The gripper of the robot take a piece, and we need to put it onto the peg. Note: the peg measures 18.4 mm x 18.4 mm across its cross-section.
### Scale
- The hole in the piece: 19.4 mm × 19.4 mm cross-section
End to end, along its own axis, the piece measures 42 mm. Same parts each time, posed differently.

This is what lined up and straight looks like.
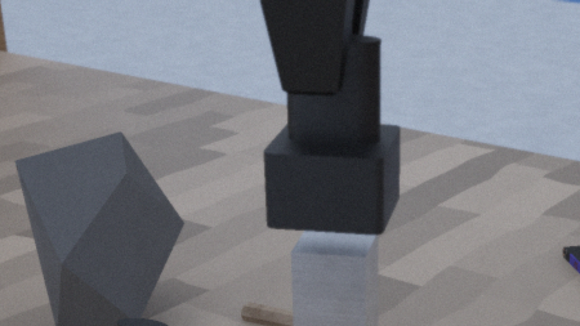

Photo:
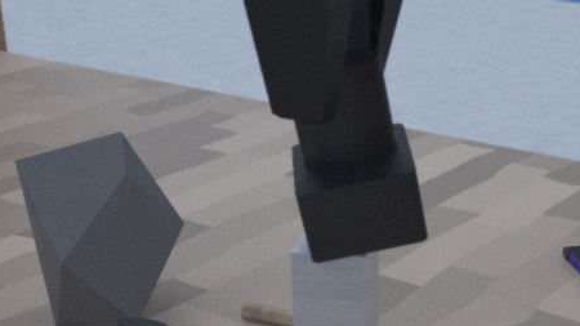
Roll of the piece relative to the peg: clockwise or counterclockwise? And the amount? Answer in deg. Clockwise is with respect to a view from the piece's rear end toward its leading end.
counterclockwise, 14 degrees

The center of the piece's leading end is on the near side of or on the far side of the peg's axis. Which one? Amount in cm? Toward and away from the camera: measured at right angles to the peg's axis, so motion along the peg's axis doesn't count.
near side, 0.07 cm

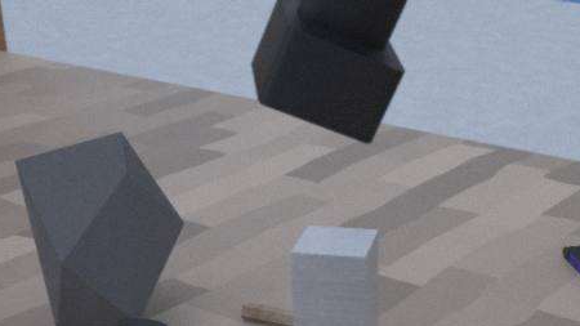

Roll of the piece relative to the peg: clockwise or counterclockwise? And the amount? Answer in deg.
counterclockwise, 20 degrees

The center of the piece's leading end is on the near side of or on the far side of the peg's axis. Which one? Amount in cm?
far side, 0.11 cm

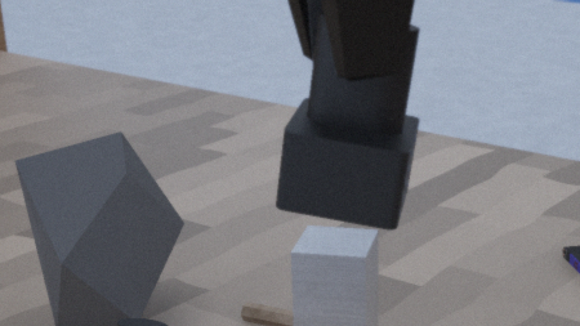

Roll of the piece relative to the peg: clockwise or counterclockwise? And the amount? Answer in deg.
counterclockwise, 3 degrees

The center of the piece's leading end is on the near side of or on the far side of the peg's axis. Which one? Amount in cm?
near side, 0.78 cm

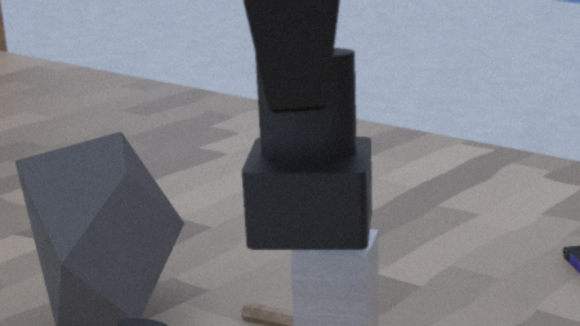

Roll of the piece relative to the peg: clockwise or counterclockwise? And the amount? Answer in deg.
counterclockwise, 8 degrees

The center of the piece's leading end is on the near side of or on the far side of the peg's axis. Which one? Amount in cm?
near side, 0.66 cm

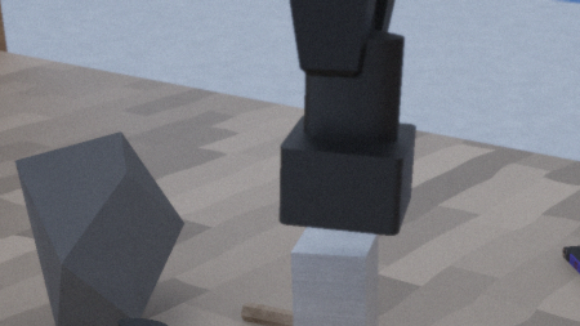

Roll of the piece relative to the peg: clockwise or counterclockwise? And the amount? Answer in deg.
counterclockwise, 2 degrees

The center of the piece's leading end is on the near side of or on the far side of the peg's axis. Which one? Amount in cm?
near side, 0.38 cm

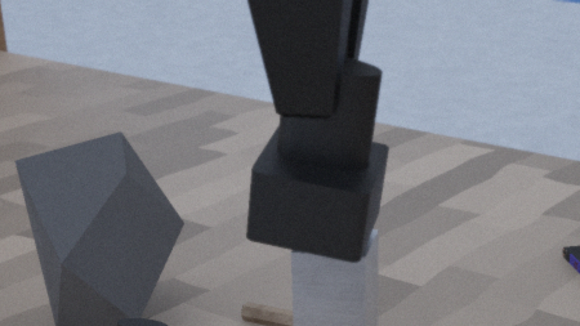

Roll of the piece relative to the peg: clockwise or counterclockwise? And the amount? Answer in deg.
0 degrees

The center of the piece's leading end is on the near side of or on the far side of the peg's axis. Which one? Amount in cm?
far side, 0.11 cm
